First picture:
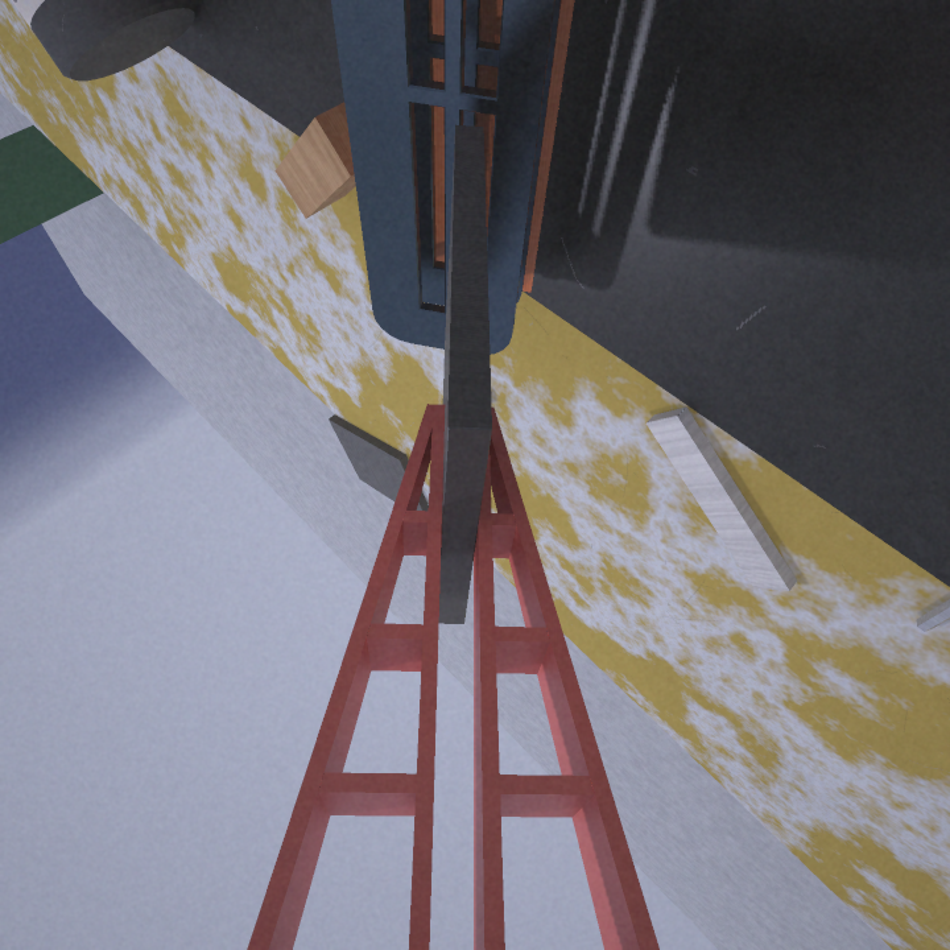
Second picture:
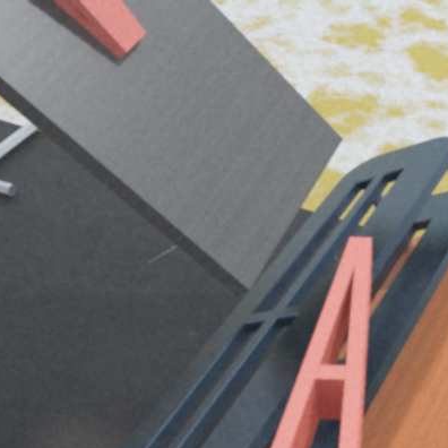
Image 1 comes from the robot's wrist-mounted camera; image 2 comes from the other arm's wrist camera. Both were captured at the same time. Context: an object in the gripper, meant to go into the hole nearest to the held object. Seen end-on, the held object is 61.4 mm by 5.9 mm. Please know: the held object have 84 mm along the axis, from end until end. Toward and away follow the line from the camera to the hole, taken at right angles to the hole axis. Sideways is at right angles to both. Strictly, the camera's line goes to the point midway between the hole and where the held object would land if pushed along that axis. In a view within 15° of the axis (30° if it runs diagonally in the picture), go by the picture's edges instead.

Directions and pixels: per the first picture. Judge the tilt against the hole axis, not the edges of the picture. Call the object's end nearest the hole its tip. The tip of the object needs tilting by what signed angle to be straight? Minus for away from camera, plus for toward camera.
+9°

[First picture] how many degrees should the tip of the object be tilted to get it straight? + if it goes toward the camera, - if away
+9°

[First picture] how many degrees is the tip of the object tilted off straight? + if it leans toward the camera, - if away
-9°

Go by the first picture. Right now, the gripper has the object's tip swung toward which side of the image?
Left

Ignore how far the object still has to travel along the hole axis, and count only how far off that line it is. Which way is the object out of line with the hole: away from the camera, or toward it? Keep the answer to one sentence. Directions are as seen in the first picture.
It is out of line toward the camera.

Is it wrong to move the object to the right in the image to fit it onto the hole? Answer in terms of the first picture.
No

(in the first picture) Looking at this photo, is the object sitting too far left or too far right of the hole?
It's sitting too far left.

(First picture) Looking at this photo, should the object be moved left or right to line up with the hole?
It should be moved right.
